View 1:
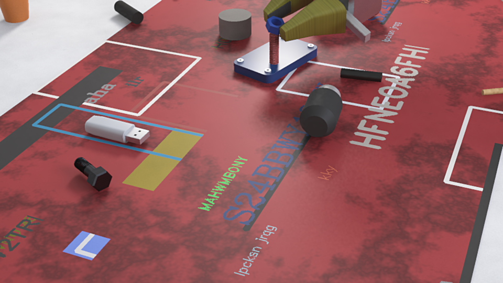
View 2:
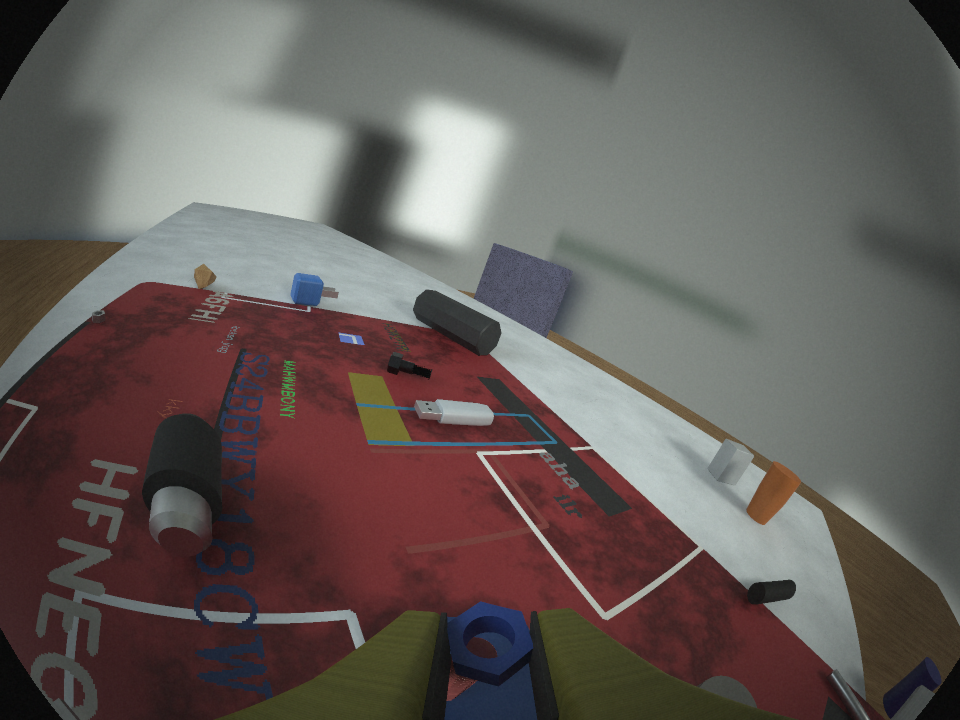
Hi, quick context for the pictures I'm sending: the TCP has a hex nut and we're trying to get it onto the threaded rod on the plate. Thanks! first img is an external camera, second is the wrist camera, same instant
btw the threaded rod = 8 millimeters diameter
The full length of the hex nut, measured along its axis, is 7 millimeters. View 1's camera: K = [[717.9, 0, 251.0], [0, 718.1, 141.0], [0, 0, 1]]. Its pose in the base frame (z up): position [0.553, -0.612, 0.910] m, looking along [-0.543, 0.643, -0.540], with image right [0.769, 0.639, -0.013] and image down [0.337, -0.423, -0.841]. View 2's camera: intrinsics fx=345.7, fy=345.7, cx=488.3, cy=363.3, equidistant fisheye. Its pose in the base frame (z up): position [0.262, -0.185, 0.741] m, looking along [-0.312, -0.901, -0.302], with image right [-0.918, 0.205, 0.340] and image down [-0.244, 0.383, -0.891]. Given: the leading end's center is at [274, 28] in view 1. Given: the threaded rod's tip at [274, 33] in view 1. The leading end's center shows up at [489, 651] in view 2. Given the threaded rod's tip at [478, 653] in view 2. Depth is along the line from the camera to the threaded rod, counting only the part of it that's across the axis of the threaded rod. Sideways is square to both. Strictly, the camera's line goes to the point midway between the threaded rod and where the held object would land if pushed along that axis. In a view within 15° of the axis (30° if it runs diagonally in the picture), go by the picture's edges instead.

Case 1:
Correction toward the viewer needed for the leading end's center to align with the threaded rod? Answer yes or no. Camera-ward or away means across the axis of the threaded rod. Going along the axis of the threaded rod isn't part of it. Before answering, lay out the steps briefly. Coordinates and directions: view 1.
View 1: leading end at [274, 28], threaded rod at [274, 33]
View 2: leading end at [489, 651], threaded rod at [478, 653]
Let g be the gap along the axis, d the offset away from view 1's camera, and s the offset to the right in view 1
s ≈ 0.0 mm
In view 1 it looks 3.8 mm out along the axis: 0.91 g + 0.41 d = 3.8
In view 2 it looks 1.2 mm across the axis (right is positive): 1.0 d - 0.06 s = 1.2
Solving: g = 3.6 mm, d = 1.2 mm
Answer: yes
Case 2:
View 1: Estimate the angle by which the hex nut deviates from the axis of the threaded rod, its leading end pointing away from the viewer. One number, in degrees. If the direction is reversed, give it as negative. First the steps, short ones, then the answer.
Leading end at [274, 28]
10 mm back along its center line: [277, 18]
If it were straight, that would be at [274, 16]
The difference has a component of 1.3 px toward the viewer
At about 0.52 px/mm, that's 1.3 / 0.52 = 2.5 mm
Its tail end leans asin(2.5 / 10) = 14° that way, so its leading end points away from the viewer
Answer: 14
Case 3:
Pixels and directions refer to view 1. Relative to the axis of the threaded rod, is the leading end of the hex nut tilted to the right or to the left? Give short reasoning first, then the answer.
Leading end at [274, 28]
10 mm back along its center line: [277, 18]
If it were straight, that would be at [274, 16]
The difference has a component of 3.0 px to the right
At about 1.31 px/mm, that's 3.0 / 1.31 = 2.3 mm
Its tail end leans asin(2.3 / 10) = 13° that way, so its leading end points to the left
Answer: left
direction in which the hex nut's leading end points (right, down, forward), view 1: [-0.21, 0.65, 0.73]
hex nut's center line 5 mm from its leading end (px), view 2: [489, 640]
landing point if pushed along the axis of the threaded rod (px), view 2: [482, 658]
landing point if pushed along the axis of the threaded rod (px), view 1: [274, 33]
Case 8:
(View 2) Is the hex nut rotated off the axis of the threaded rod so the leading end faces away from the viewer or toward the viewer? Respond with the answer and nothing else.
away
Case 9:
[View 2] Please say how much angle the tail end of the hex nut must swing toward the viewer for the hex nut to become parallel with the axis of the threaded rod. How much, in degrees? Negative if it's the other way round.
-13
